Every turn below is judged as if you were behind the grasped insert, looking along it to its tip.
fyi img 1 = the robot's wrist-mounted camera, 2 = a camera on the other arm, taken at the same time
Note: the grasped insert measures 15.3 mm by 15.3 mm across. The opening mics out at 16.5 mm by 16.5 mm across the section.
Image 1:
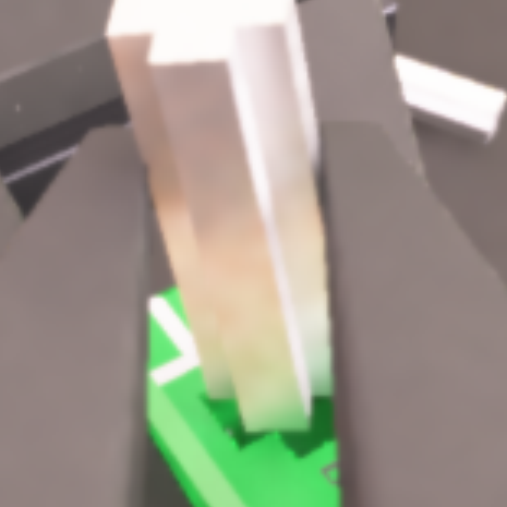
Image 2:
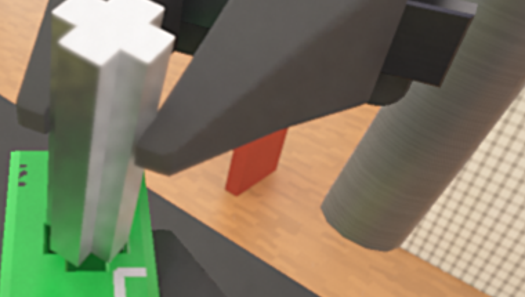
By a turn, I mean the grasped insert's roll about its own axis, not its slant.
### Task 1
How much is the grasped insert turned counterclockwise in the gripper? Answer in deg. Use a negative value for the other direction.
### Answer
-6.4
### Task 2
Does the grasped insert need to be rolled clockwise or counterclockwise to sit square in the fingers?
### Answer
Counterclockwise
